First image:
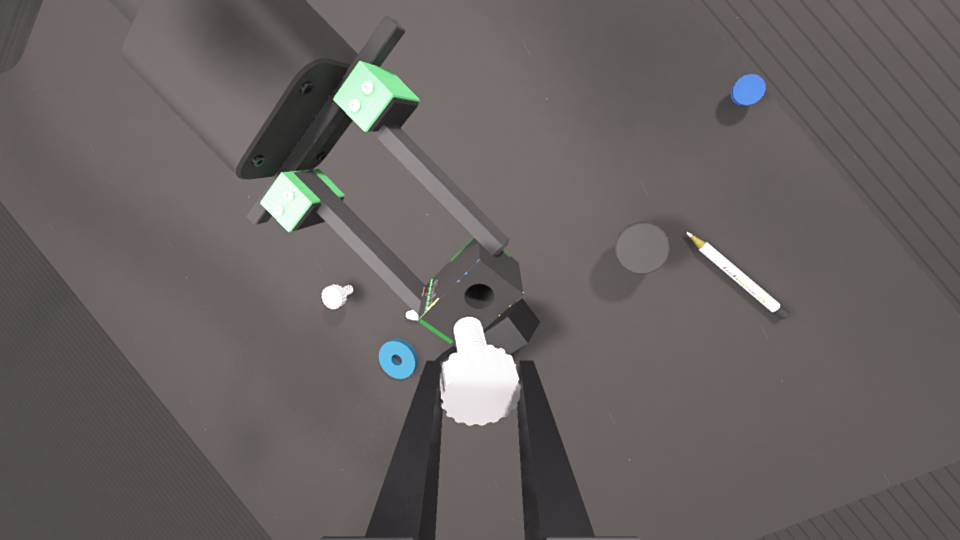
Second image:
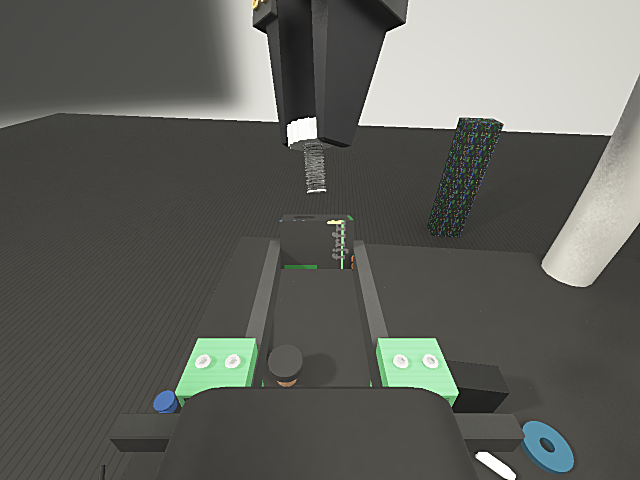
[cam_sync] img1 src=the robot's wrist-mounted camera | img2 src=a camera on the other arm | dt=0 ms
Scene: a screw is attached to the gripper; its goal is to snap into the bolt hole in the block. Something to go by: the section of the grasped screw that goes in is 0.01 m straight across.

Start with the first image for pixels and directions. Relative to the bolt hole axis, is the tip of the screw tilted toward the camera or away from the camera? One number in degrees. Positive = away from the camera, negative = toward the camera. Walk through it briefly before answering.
If it were straight, the screw would be seen about 37° from end-on
It's seen about 39° from end-on
Its rear end leans 39 - 37 = 2° away from the camera, so its tip points toward the camera
Answer: -2
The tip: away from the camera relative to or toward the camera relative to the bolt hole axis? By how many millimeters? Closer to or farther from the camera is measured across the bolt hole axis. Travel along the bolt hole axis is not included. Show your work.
The first image: tip at (468, 328), bolt hole at (479, 296)
The second image: tip at (316, 192), bolt hole at (304, 217)
Let g be the gap along the axis, d the offset away from the first image's camera, and s the offset to the right in the first image
s ≈ -3.8 mm
In the first image it looks 10.9 mm out along the axis: 0.55 g + 0.84 d + 0.02 s = 10.9
In the second image it looks 12.4 mm out along the axis: 0.99 g + 0.08 d + 0.1 s = 12.4
Solving: g = 12.5 mm, d = 4.9 mm
Answer: away, 4.9 mm
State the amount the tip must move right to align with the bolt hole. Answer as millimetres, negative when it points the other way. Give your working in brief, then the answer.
Tip at (468, 328), bolt hole at (479, 296)
Gap along the axis ≈ 12.5 mm
Pushed straight in, it lands at (468, 307)
Its miss has a component of 10.4 px left
Scale that way ≈ 2.71 px/mm
Offset = 10.4 / 2.71 = 3.8 mm
Answer: 3.8
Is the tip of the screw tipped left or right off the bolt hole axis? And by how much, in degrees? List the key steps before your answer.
Tip at (468, 328)
30 mm back along its center line: (481, 391)
If it were straight, that would be at (465, 390)
The difference has a component of 15.4 px right
At about 3.42 px/mm, that's 15.4 / 3.42 = 4.5 mm
Its rear end leans asin(4.5 / 30) = 9° that way, so its tip points left
Answer: left, 9 degrees
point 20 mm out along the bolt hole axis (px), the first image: (479, 329)
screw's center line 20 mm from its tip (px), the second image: (313, 151)
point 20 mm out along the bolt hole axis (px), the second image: (304, 176)
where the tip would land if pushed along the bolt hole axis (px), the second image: (316, 217)
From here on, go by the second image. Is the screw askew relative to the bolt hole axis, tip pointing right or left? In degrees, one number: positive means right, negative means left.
5
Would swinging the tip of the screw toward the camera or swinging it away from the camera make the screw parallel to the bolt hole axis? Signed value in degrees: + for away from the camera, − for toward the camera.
7
